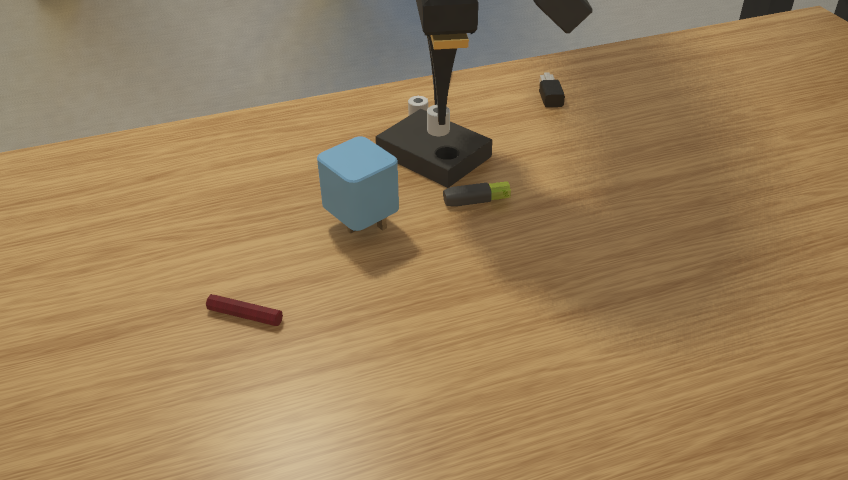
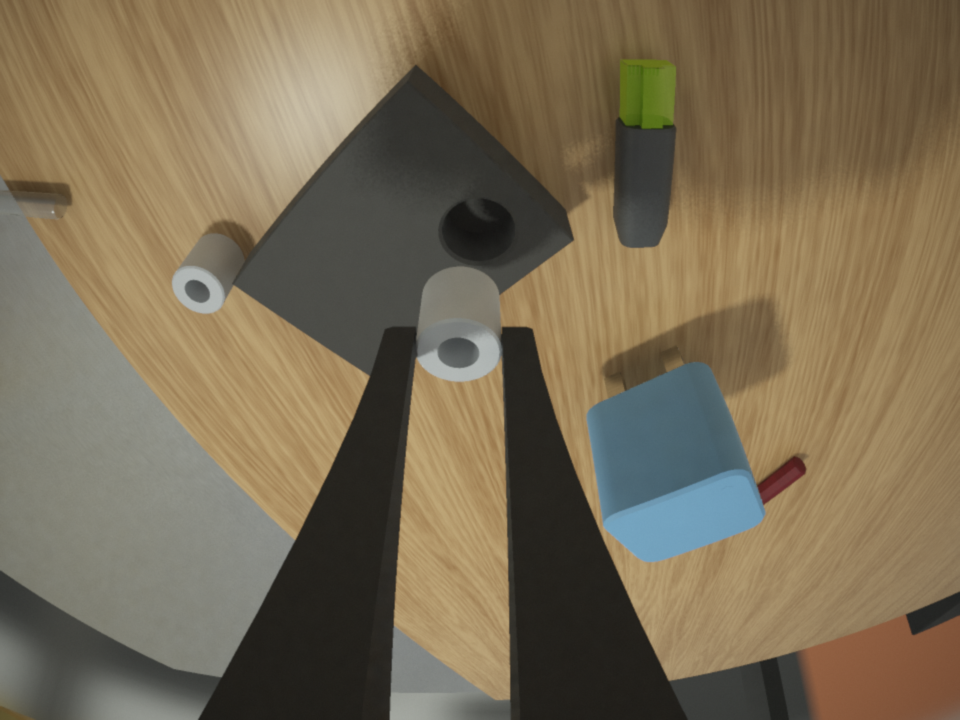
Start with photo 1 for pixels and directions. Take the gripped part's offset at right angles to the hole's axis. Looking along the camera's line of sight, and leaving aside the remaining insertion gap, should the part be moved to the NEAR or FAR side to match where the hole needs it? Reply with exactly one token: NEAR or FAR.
NEAR

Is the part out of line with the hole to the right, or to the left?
left

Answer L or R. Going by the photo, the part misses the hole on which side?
L

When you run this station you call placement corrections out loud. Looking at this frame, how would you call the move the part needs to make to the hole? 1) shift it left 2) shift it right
2
